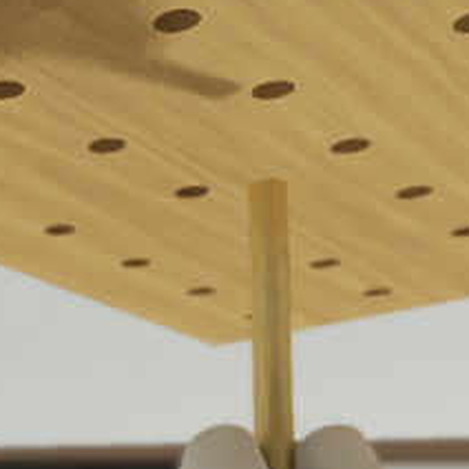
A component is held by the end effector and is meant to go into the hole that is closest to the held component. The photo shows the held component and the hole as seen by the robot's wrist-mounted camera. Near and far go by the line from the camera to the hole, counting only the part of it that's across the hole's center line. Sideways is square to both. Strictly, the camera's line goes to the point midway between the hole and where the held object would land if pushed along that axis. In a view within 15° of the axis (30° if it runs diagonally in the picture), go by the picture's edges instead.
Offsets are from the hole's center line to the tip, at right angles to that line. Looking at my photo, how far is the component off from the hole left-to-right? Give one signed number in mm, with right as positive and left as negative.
-1.0 mm
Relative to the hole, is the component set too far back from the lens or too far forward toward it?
Too far back from the lens, 2.8 mm.
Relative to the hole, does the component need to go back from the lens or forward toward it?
Forward toward the lens, 2.8 mm.
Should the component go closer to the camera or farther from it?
Closer
